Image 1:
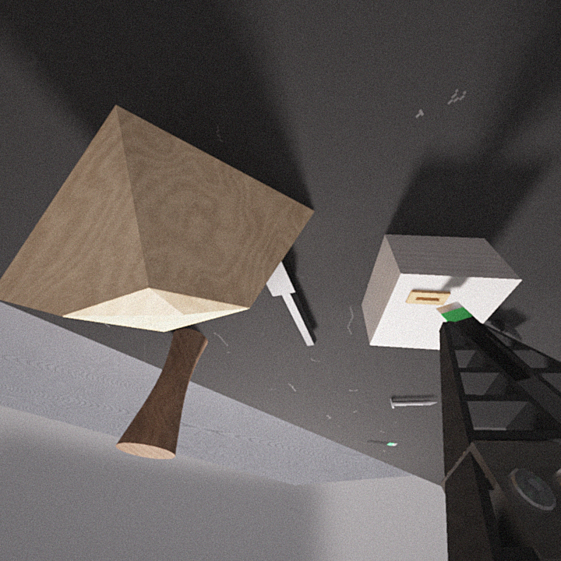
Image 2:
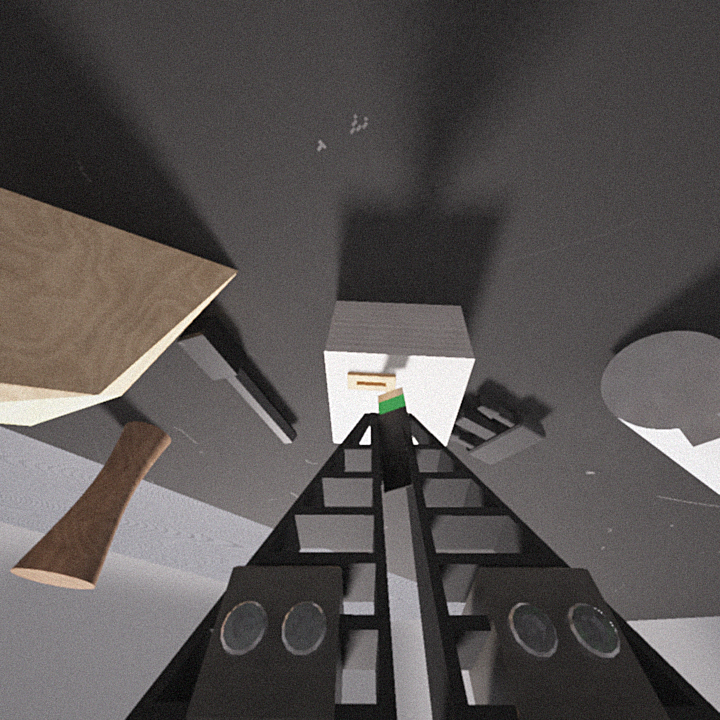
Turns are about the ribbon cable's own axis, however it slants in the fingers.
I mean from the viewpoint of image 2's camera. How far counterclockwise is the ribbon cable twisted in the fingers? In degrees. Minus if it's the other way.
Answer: 24
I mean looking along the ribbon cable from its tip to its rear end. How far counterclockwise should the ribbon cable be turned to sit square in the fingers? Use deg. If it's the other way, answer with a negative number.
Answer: 24
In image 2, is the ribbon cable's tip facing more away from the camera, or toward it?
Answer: away
